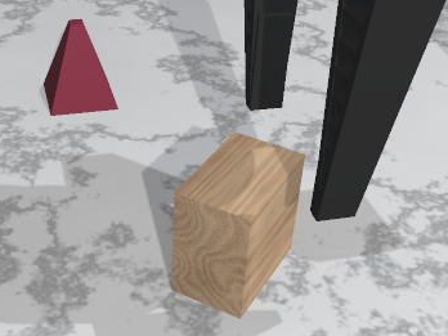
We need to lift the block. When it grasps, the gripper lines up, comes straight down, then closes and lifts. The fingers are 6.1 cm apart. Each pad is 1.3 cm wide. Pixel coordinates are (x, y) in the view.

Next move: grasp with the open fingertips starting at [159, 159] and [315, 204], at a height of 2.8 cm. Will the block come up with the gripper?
Yes.
